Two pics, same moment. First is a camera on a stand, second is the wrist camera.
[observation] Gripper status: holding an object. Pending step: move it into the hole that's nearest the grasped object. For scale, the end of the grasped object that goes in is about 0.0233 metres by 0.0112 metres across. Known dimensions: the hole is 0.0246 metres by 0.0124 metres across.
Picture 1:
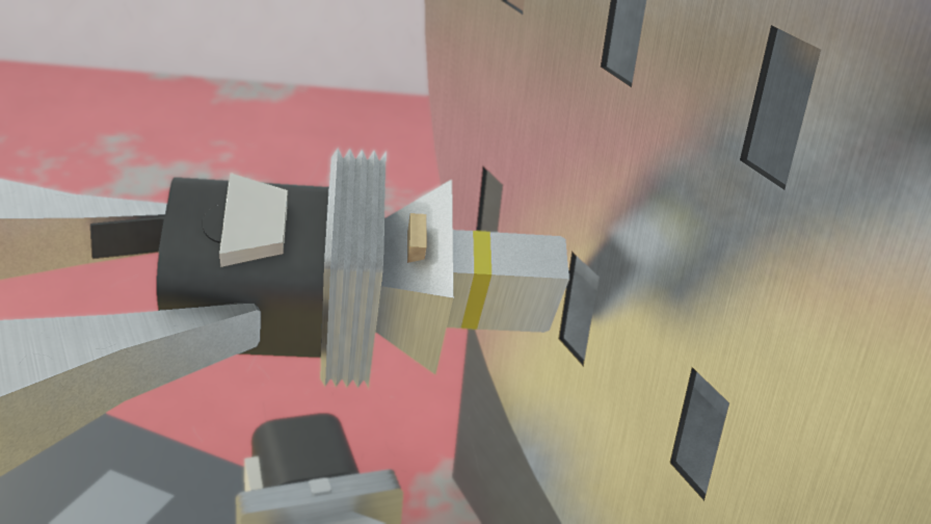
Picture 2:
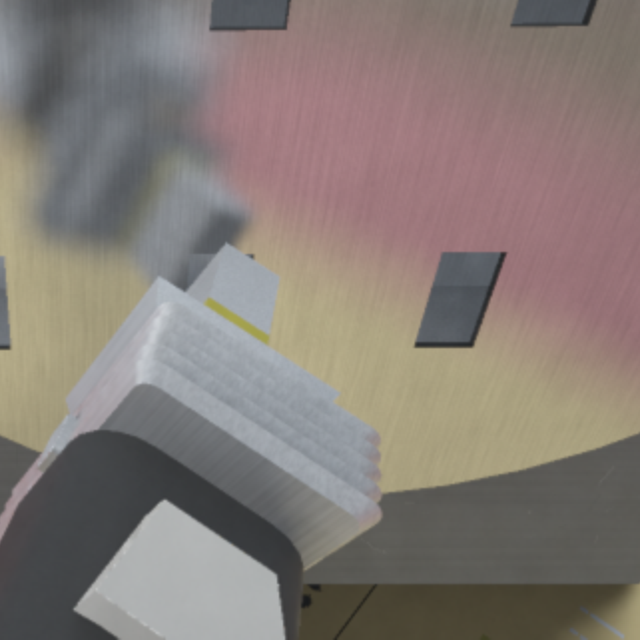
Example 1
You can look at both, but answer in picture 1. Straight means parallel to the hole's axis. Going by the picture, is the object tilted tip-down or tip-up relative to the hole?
tip-down
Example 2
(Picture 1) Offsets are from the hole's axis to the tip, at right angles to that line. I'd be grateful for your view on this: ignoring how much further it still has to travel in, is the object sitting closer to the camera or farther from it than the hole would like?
closer
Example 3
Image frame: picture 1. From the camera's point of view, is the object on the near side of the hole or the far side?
The near side.
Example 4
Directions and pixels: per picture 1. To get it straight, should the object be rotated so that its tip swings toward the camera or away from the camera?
Away from the camera
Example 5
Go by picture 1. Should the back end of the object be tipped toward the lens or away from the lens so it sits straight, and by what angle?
Toward the lens, 16°
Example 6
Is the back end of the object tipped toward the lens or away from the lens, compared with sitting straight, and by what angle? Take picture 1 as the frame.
Away from the lens, 16°
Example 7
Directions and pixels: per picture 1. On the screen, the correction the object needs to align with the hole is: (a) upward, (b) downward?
(b) downward
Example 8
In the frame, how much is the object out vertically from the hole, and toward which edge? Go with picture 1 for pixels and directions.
6 mm, toward the top edge
